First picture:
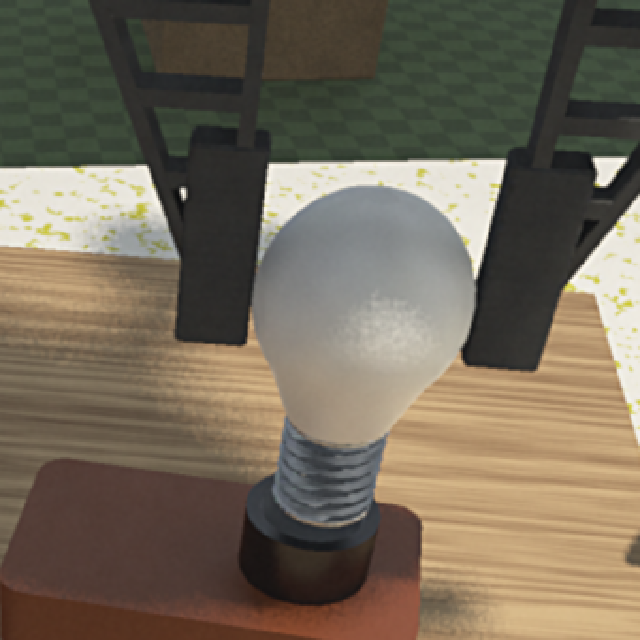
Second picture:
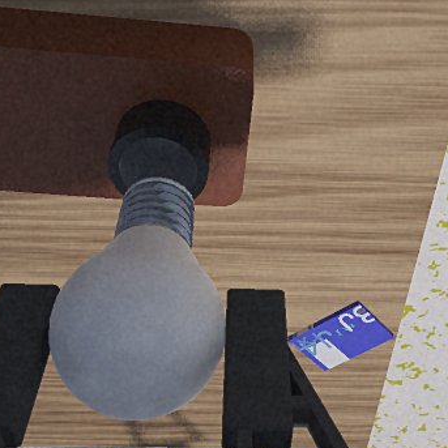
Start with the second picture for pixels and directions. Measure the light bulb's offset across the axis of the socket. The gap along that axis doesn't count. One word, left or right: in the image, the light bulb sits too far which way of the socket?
right
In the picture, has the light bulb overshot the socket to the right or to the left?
It has overshot to the right.
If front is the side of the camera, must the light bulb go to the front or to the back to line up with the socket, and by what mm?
To the front, 4.8 mm.
